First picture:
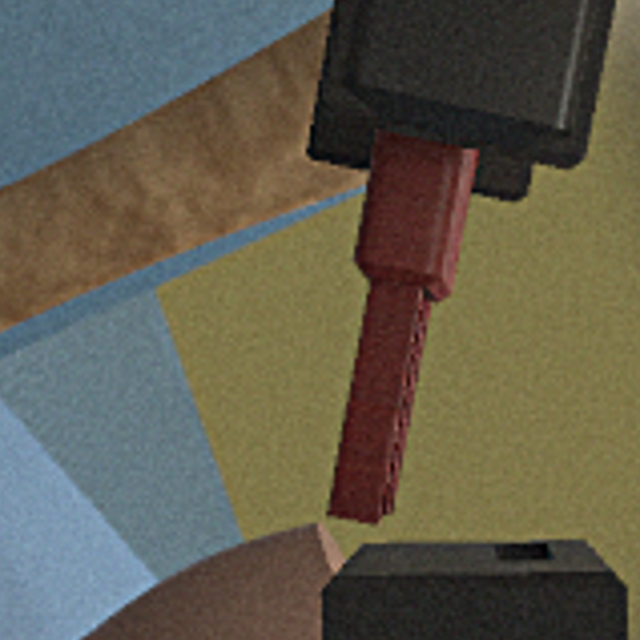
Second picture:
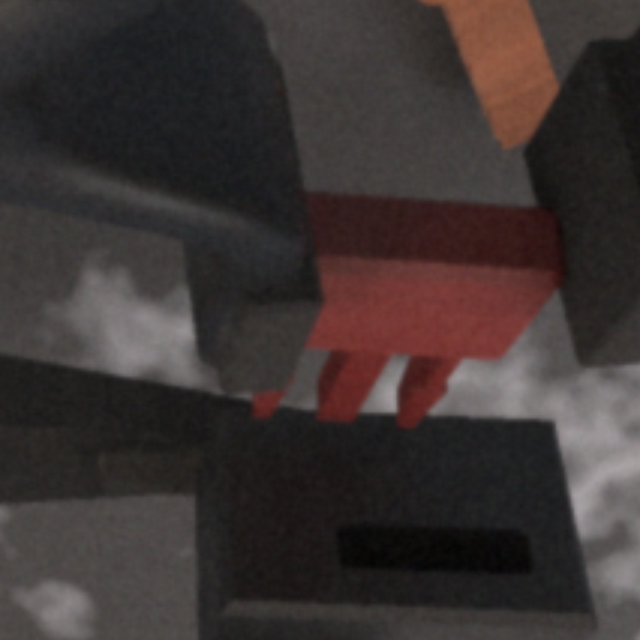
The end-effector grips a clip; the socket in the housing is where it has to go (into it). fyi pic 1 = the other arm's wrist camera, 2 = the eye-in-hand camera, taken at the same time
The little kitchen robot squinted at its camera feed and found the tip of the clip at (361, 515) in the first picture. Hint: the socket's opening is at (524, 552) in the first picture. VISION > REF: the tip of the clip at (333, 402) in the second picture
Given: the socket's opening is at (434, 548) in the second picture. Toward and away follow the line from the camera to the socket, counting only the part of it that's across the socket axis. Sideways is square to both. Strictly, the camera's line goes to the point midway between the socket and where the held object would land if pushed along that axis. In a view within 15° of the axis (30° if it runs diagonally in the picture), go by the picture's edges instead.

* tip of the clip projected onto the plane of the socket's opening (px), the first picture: (362, 563)
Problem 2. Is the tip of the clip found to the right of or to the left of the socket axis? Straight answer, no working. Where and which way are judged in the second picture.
left
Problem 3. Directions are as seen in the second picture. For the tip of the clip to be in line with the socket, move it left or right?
right
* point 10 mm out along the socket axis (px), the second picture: (461, 499)
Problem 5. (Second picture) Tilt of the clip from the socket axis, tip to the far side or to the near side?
far side
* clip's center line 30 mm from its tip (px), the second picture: (406, 266)
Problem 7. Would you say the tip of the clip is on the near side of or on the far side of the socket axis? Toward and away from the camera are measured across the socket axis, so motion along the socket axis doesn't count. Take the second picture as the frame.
far side
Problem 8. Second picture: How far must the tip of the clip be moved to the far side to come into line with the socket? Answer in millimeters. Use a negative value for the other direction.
-8.8
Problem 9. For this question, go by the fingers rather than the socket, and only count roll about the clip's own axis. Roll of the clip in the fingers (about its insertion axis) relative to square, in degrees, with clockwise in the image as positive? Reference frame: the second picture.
9°
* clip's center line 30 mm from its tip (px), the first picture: (425, 171)
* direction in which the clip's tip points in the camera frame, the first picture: [-0.19, 0.98, 0.08]
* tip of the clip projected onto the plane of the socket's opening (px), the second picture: (326, 424)
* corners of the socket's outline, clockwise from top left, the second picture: (336, 522), (526, 529), (535, 575), (340, 567)
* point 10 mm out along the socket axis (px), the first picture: (522, 444)
